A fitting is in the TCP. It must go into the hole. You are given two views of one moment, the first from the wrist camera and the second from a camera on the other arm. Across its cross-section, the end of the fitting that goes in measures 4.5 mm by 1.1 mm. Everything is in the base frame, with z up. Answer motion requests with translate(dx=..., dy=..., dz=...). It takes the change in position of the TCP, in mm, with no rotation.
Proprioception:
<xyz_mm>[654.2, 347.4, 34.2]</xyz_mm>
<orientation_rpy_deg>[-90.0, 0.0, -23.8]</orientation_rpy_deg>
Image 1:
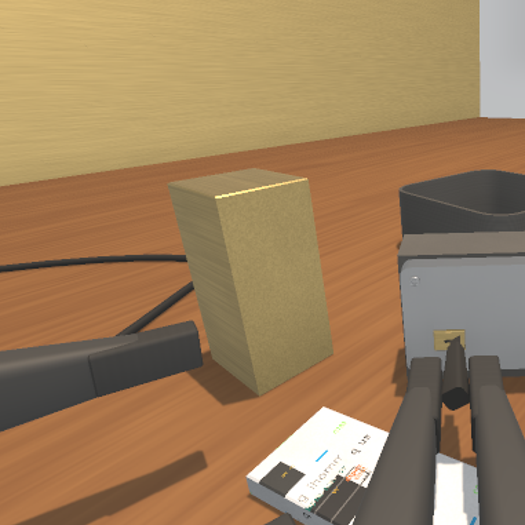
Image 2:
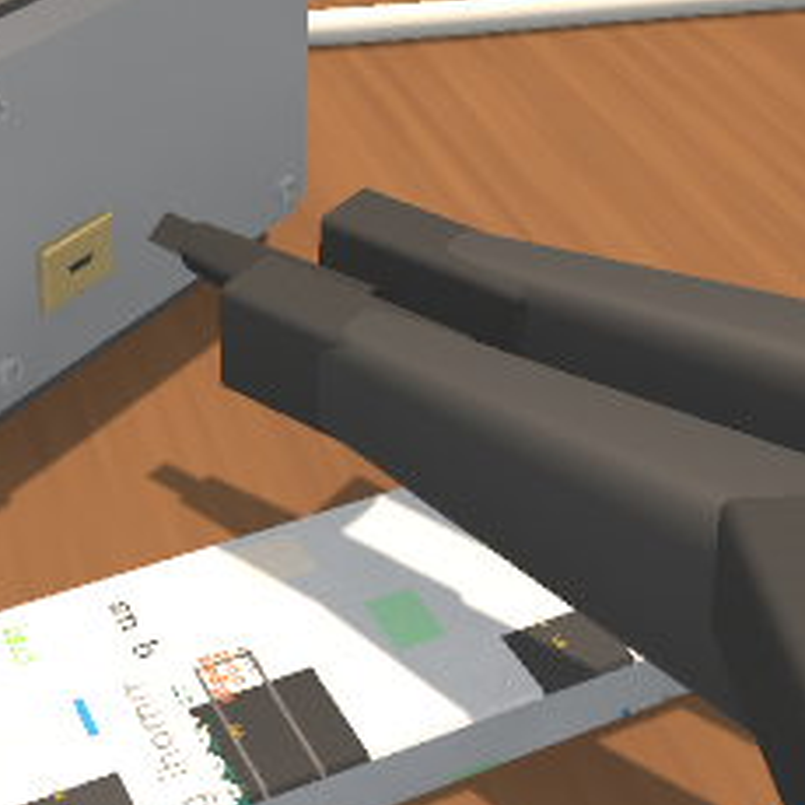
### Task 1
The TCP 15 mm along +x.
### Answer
translate(dx=15.0, dy=0.0, dz=0.0)
